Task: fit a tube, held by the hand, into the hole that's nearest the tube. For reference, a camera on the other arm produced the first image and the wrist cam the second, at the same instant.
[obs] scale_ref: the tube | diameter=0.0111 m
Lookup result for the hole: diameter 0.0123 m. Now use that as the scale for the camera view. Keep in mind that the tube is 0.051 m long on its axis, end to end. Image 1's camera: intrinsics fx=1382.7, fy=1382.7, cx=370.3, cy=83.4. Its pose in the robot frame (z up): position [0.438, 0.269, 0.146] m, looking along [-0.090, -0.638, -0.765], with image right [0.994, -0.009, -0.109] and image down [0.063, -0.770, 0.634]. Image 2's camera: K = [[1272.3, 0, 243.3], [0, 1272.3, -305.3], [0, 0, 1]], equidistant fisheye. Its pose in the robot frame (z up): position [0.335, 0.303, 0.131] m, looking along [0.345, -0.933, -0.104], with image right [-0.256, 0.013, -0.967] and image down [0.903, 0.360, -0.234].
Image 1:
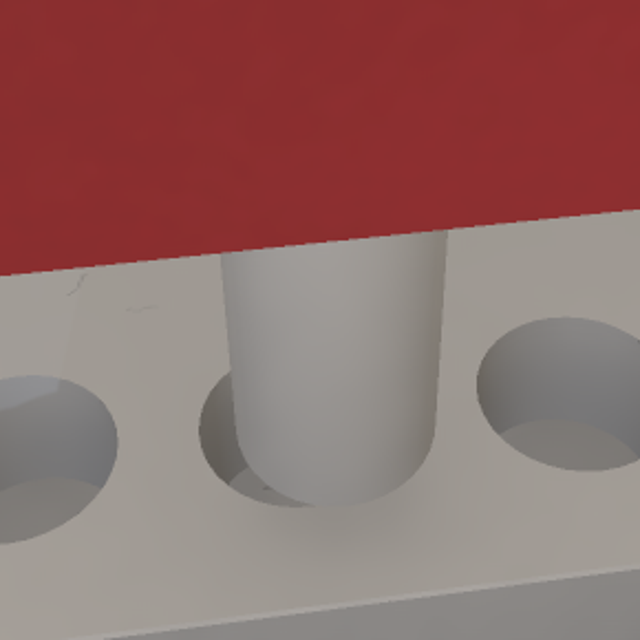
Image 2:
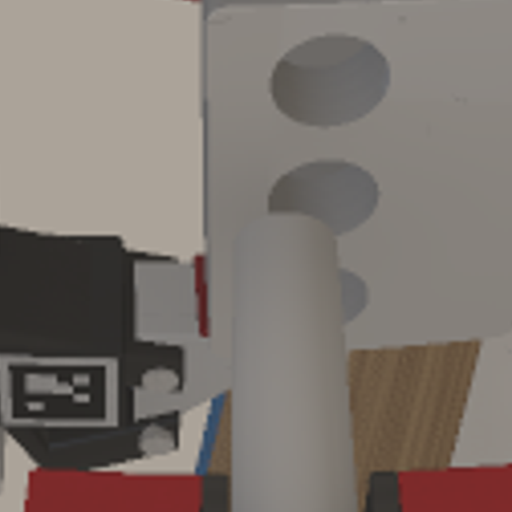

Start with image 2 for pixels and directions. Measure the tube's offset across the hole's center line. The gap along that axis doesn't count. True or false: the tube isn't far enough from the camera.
False
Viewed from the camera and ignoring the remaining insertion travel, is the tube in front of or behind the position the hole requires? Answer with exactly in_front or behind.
behind
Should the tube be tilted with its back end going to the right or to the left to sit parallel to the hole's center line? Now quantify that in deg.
4° right
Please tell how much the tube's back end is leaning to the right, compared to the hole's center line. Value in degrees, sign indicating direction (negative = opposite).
-4
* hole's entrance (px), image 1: [300, 421]
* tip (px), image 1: [335, 419]
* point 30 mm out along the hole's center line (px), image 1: [279, 5]
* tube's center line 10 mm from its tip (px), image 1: [334, 299]
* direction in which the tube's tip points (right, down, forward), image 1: [-0.01, 0.76, 0.65]
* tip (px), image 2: [285, 248]
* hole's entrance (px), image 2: [323, 200]
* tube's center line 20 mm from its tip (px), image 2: [290, 395]
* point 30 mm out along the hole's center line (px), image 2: [359, 419]
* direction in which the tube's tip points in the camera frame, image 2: [0.00, -0.37, 0.93]
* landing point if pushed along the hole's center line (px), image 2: [281, 213]
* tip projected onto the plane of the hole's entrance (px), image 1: [337, 480]
